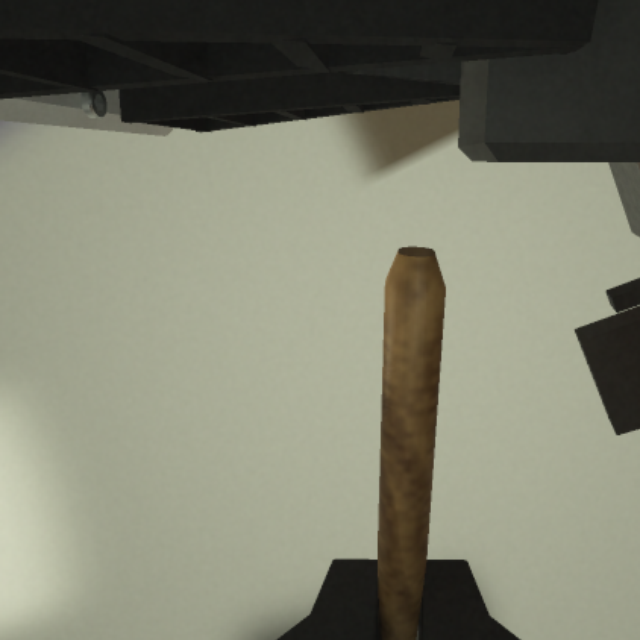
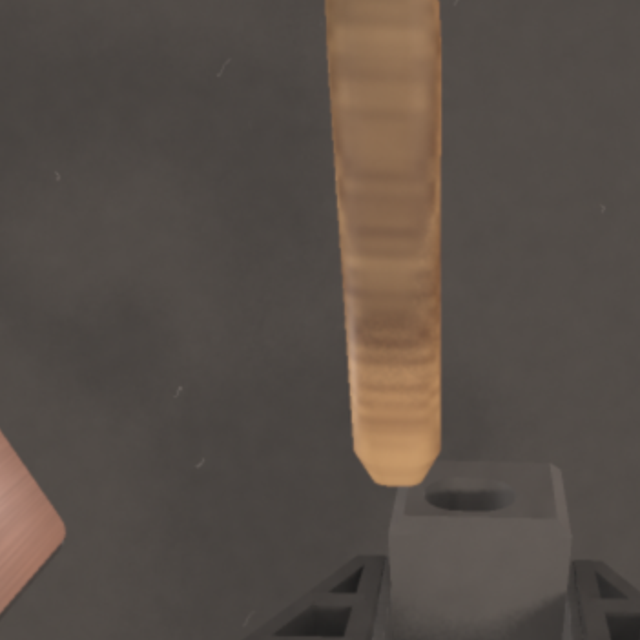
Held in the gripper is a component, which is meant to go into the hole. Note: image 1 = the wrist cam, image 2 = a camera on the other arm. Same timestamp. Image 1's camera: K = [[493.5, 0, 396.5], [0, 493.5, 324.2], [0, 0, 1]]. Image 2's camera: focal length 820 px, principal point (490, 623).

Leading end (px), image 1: (416, 251)
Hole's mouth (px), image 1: (540, 161)
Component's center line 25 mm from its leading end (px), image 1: (407, 430)
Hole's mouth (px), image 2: (470, 494)
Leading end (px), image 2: (398, 477)
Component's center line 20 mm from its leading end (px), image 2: (392, 316)
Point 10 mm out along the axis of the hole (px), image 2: (470, 431)
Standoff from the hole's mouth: 10 mm
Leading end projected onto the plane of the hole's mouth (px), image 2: (401, 548)
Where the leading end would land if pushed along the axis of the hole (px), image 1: (417, 162)
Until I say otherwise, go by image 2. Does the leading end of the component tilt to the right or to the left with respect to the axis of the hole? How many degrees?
Left, 1°
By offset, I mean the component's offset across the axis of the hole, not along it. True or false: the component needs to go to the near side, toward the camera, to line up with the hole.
False
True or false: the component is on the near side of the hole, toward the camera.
True
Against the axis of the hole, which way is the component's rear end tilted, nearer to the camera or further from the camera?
Nearer
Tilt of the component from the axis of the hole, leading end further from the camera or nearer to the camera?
Further
